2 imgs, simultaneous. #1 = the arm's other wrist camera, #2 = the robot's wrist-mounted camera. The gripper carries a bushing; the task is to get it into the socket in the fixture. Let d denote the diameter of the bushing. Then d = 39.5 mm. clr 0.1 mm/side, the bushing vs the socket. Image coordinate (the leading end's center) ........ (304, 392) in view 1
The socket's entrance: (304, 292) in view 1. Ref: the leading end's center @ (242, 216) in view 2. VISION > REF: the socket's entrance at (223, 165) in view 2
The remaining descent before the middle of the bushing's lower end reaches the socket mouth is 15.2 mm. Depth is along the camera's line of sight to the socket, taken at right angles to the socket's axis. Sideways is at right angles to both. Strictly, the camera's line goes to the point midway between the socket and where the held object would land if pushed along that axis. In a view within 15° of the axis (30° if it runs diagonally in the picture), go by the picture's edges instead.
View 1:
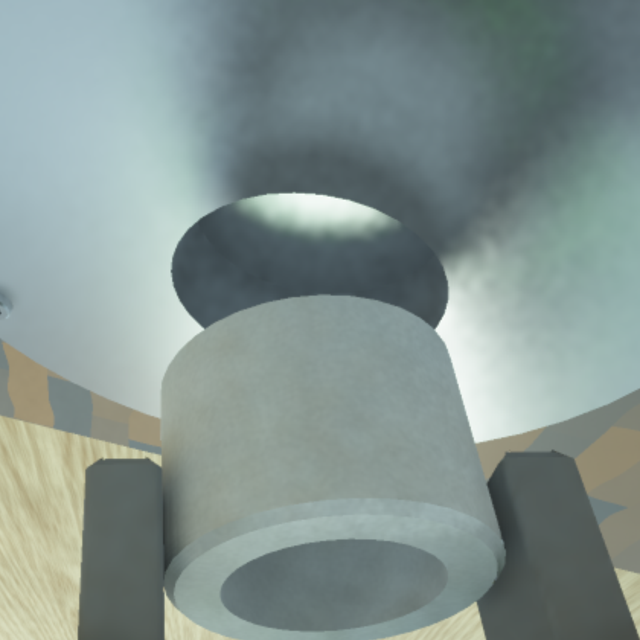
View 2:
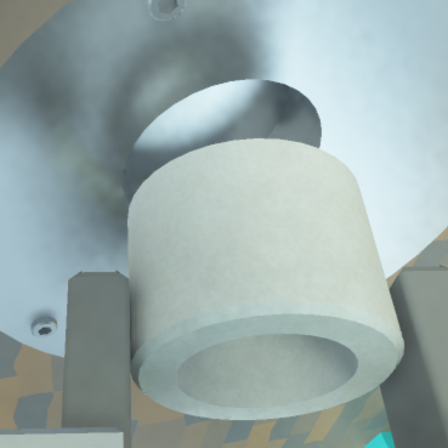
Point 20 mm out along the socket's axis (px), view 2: (262, 244)

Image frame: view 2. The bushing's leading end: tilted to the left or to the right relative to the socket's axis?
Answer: Right
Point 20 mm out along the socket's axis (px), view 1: (285, 410)

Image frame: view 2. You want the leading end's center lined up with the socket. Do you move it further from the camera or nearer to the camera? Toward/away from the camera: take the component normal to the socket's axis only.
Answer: Further

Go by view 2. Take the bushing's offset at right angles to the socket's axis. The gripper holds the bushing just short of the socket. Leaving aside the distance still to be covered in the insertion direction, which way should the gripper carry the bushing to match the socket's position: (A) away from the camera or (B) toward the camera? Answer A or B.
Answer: A

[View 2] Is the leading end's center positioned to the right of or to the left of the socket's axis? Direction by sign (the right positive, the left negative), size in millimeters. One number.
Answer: -1
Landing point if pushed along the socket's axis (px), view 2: (213, 157)
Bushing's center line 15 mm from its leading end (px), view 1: (317, 488)
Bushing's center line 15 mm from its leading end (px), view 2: (253, 293)
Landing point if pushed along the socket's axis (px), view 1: (317, 305)
